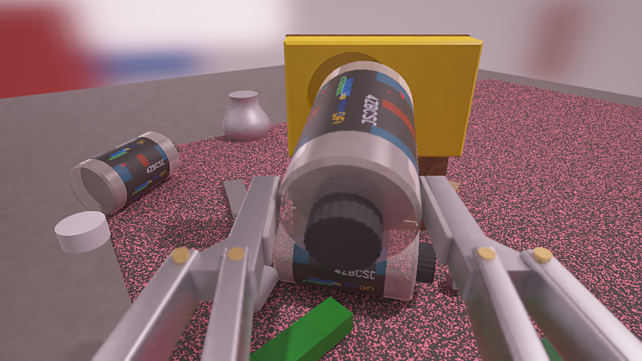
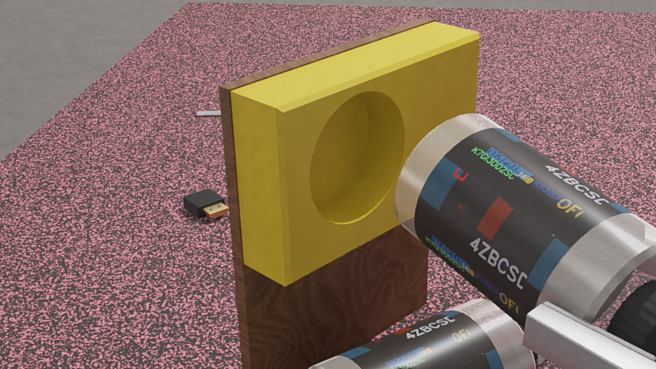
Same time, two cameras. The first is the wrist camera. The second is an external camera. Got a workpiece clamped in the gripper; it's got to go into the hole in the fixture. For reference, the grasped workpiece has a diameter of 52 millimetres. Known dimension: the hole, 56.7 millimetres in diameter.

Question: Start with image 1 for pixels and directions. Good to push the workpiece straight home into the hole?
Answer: No. Swing the workpiece's rear end 9 deg right and 10 deg up in the image, pivoting on its leading end. Move the workpiece 4 mm left and 5 mm down in the image. Then slide it straight in.
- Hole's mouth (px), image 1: (350, 97)
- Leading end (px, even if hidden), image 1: (363, 106)
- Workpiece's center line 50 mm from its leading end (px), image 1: (355, 157)
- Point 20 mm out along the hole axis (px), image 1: (352, 106)
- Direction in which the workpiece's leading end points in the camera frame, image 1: [0.16, -0.60, 0.78]
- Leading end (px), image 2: (444, 172)
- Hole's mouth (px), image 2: (359, 158)
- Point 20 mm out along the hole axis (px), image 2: (396, 173)
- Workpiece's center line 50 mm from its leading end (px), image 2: (540, 243)
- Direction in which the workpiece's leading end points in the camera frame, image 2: [-0.57, -0.50, 0.65]
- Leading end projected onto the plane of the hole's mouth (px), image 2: (366, 143)
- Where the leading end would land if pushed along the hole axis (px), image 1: (357, 89)
